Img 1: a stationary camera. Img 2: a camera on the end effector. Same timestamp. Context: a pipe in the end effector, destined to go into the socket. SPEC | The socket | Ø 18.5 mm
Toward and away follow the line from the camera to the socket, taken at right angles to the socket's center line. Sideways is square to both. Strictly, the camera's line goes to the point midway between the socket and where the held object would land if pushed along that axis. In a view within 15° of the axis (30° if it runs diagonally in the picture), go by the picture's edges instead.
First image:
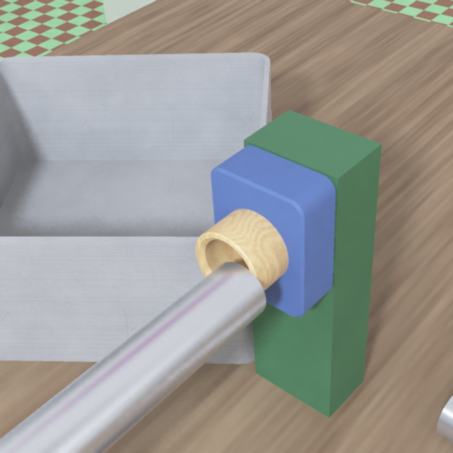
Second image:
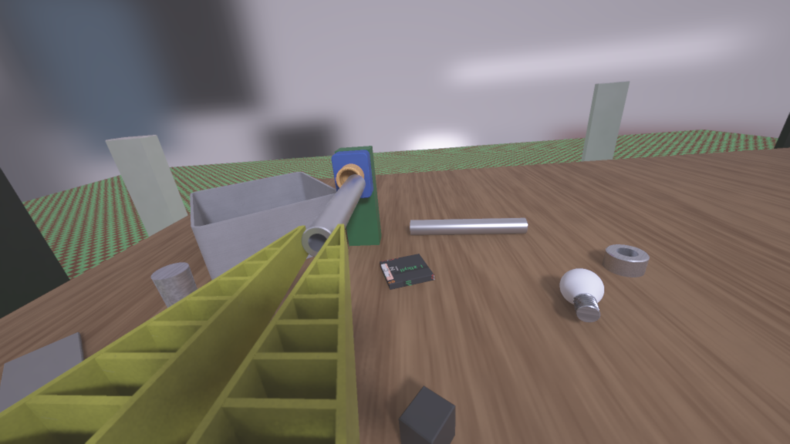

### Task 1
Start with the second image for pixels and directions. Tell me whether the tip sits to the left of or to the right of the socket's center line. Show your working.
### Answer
Tip at (355, 184), socket at (348, 180)
Gap along the axis ≈ 0.6 mm
Pushed straight in, it lands at (356, 183)
Its miss has a component of 6.9 px right
Scale that way ≈ 1.06 px/mm
Offset = 6.9 / 1.06 = 6.5 mm
So: right

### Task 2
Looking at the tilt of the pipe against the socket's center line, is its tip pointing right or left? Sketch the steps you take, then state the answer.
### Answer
Tip at (355, 184)
50 mm back along its center line: (346, 199)
If it were straight, that would be at (344, 202)
The difference has a component of 2.0 px right
At about 1.28 px/mm, that's 2.0 / 1.28 = 1.6 mm
Its tail end leans asin(1.6 / 50) = 2° that way, so its tip points left
So: left

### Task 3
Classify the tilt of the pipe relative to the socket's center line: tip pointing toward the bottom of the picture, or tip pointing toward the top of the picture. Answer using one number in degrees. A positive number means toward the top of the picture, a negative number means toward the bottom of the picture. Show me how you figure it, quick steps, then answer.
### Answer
Tip at (355, 184)
50 mm back along its center line: (346, 199)
If it were straight, that would be at (344, 202)
The difference has a component of 2.6 px toward the top of the picture
At about 1.23 px/mm, that's 2.6 / 1.23 = 2.1 mm
Its tail end leans asin(2.1 / 50) = 2° that way, so its tip points toward the bottom of the picture
So: -2

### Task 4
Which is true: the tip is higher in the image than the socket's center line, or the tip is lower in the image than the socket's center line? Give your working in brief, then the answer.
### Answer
Tip at (355, 184), socket at (348, 180)
Gap along the axis ≈ 0.6 mm
Pushed straight in, it lands at (356, 183)
Its miss has a component of 3.5 px toward the bottom of the picture
Scale that way ≈ 1.04 px/mm
Offset = 3.5 / 1.04 = 3.4 mm
So: lower
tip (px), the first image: (240, 288)
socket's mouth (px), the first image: (225, 269)
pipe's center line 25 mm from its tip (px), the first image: (183, 336)
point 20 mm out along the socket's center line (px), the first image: (178, 306)
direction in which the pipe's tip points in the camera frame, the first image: [0.63, -0.48, 0.61]
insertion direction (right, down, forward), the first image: [0.65, -0.50, 0.57]
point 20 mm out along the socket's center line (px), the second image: (344, 186)
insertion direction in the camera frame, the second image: [0.06, -0.41, 0.91]
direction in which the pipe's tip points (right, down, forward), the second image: [0.03, -0.37, 0.93]
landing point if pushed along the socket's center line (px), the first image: (242, 287)

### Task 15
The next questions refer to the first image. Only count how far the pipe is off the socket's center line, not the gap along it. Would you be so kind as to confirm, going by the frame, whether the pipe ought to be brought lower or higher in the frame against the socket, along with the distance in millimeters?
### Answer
Higher, 7.3 mm
